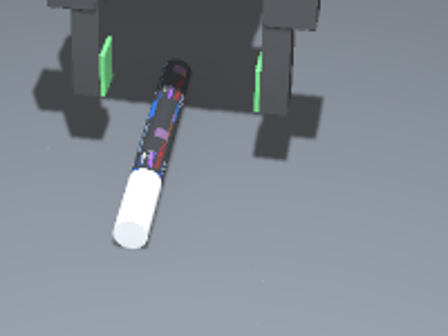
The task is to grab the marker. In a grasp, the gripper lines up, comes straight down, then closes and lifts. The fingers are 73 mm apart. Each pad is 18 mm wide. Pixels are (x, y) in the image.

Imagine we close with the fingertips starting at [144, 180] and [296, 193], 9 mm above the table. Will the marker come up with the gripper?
No
